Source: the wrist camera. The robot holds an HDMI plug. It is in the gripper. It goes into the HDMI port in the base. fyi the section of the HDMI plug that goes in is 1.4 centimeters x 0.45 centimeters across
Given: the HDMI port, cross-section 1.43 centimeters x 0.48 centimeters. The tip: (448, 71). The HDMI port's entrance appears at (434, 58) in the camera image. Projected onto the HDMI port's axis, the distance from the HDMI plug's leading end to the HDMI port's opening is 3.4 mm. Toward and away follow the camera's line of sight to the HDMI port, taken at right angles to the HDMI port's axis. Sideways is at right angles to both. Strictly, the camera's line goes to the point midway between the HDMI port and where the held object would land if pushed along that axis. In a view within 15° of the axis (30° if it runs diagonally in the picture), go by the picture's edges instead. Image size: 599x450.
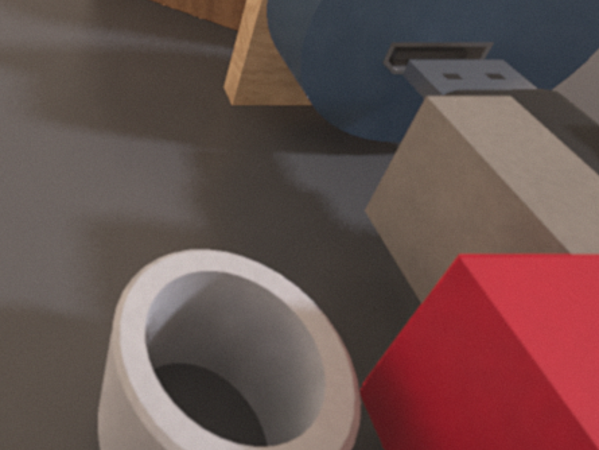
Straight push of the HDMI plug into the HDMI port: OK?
Yes. It's lined up and straight, so push it straight in.

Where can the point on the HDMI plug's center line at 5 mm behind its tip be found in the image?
(470, 92)

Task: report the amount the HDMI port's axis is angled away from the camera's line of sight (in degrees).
49

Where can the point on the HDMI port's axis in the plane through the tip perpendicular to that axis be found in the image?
(448, 71)

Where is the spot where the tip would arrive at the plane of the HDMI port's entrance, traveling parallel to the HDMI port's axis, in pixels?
(434, 57)
